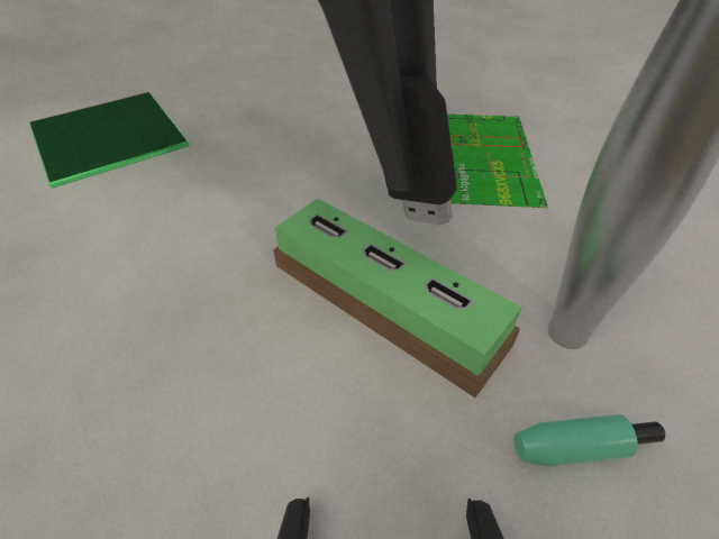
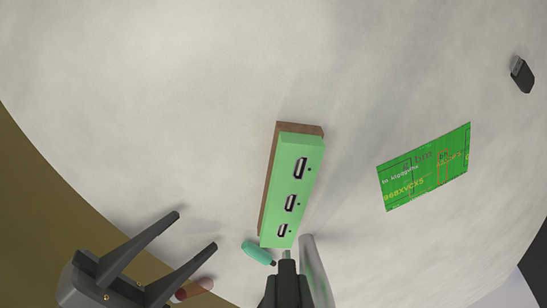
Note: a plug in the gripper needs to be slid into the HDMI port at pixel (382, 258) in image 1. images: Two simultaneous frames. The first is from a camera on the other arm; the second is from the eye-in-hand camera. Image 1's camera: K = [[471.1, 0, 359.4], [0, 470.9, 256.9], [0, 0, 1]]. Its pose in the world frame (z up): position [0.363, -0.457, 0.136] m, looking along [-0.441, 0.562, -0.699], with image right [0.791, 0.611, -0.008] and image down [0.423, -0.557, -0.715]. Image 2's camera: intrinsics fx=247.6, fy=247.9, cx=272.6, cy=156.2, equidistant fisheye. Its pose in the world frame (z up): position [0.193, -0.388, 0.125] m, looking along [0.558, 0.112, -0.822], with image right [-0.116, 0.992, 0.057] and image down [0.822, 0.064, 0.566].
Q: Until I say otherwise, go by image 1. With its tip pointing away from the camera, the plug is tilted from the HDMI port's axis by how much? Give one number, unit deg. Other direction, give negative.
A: -2
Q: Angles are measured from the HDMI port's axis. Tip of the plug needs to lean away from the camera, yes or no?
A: Yes
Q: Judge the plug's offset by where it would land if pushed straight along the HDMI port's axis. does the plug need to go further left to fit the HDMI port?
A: yes
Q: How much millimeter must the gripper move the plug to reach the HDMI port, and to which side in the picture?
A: 13 mm to the left
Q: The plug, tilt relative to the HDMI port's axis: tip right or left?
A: Right
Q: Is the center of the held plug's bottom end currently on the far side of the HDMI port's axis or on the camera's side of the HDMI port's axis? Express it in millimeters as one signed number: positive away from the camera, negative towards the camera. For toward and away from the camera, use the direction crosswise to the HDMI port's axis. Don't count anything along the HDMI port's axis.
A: -11
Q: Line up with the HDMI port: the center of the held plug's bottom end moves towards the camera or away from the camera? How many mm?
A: Away, 11 mm
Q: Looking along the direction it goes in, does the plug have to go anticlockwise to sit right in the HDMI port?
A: No
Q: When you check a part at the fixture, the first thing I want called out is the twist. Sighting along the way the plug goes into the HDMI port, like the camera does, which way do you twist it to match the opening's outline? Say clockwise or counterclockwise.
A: clockwise
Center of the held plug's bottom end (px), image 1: x=427, y=218
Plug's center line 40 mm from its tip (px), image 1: x=401, y=84
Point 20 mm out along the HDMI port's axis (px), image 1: x=383, y=213
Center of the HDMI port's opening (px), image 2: x=290, y=203
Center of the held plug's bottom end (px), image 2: x=285, y=258
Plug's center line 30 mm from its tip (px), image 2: x=287, y=300
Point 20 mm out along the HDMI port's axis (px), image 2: x=293, y=229
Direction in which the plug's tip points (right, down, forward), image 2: [0.01, -0.36, 0.93]
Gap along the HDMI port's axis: 28 mm
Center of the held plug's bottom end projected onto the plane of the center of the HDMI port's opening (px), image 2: x=281, y=221
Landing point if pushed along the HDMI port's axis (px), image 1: x=419, y=284
